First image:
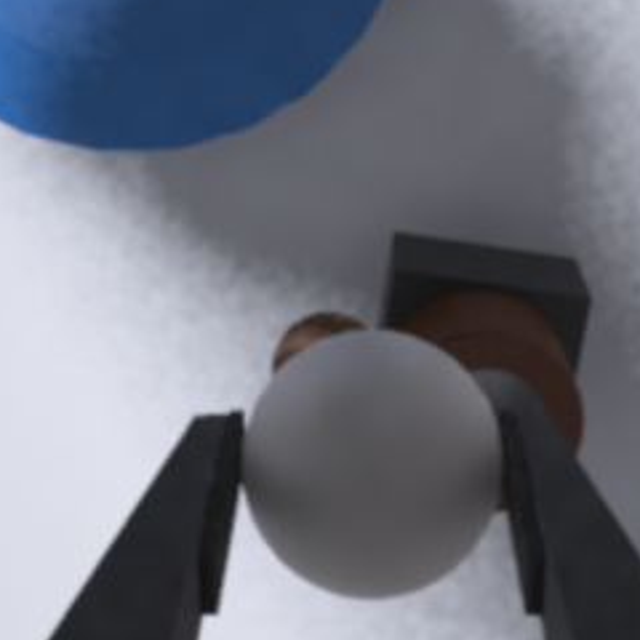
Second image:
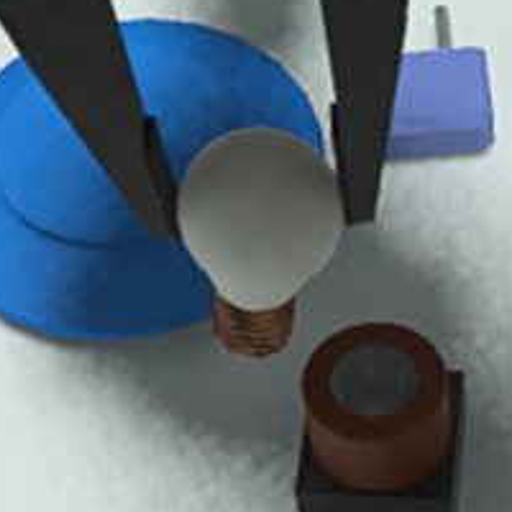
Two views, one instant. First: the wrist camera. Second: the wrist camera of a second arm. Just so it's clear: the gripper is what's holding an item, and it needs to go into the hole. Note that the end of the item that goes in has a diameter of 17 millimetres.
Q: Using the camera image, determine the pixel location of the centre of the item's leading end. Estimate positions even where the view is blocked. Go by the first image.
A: (326, 363)
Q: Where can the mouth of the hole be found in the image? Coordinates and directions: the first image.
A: (486, 424)
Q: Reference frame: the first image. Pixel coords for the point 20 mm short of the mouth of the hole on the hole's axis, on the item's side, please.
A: (499, 484)
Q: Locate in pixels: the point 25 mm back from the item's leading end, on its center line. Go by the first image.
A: (355, 426)
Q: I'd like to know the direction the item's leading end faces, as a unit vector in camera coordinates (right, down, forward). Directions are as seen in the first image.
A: [-0.19, -0.17, 0.97]
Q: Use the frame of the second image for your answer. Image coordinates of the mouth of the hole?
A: (373, 379)
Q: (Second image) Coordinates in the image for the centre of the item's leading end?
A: (252, 329)
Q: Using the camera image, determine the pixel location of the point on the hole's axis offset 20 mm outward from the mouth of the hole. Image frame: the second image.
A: (366, 323)
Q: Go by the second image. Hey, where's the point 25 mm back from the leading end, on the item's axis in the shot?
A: (258, 250)
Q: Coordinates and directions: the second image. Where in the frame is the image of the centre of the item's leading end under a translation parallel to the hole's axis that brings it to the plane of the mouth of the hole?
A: (255, 342)
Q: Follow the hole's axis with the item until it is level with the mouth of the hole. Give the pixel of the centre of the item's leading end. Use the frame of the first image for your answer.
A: (327, 351)
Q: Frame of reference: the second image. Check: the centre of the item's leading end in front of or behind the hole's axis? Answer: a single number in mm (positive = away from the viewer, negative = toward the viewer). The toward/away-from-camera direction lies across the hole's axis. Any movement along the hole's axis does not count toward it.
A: 15.0
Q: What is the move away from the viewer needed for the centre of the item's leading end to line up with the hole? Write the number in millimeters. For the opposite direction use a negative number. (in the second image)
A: -15.0
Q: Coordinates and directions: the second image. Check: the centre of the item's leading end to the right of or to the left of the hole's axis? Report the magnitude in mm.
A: 22.9 mm left
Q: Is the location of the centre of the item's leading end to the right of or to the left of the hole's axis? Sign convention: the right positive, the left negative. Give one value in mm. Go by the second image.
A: -22.9
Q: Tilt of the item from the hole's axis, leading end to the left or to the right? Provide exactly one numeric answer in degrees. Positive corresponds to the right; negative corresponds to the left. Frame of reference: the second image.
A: -11
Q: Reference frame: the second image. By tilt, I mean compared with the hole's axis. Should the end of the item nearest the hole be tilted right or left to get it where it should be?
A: right
